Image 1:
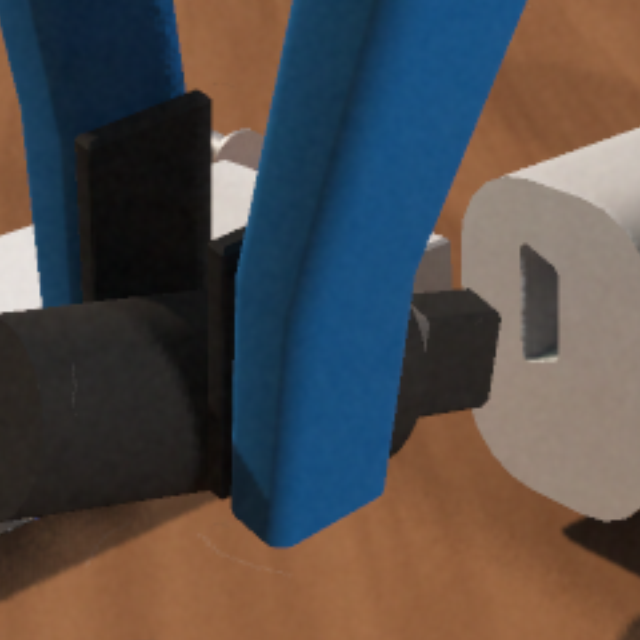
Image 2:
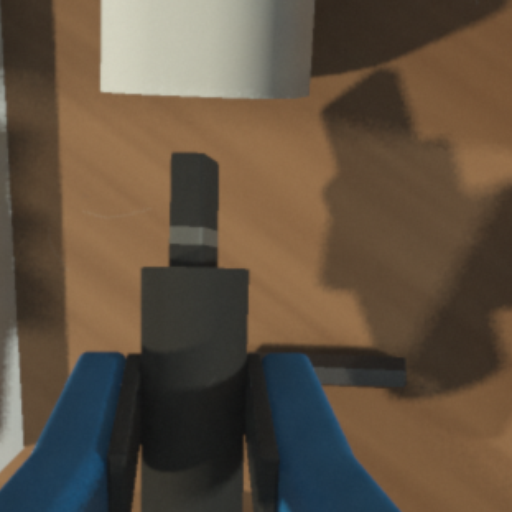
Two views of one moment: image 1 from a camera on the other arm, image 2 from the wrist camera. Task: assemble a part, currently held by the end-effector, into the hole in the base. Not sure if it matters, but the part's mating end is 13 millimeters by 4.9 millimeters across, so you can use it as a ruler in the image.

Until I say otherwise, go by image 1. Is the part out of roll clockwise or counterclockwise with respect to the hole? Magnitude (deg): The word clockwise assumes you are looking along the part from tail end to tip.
Counterclockwise, 1°
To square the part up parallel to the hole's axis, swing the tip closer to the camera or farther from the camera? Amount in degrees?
Closer, 13°
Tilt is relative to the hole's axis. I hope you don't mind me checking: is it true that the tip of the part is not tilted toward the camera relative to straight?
Yes
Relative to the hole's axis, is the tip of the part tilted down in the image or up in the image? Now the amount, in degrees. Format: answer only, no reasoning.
Down, 10°
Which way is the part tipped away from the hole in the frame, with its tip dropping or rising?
dropping
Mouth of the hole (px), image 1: (539, 308)
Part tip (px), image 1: (477, 353)
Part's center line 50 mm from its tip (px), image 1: (93, 405)
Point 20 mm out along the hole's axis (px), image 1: (397, 368)
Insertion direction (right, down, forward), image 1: [0.74, -0.30, 0.61]
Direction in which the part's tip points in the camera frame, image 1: [0.66, -0.07, 0.75]
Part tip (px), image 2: (197, 158)
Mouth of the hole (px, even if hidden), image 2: (189, 93)
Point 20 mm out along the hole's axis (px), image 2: (185, 221)
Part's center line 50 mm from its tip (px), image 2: (192, 489)
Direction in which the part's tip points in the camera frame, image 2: [0.02, -0.99, 0.11]
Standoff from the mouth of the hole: 10 mm
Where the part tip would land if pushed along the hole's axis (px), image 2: (199, 93)
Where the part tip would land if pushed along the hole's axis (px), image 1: (547, 324)
